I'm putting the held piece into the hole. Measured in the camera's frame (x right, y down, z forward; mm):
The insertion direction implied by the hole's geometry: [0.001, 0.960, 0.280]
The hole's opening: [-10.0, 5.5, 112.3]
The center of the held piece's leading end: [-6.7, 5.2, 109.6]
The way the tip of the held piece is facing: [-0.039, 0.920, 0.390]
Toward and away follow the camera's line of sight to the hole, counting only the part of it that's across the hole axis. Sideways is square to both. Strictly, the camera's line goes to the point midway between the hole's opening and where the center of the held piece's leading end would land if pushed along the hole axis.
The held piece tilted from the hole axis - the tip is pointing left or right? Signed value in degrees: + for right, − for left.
-2

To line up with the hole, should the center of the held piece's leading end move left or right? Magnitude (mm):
left, 3 mm

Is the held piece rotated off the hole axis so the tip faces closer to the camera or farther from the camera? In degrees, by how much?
farther, 7 deg
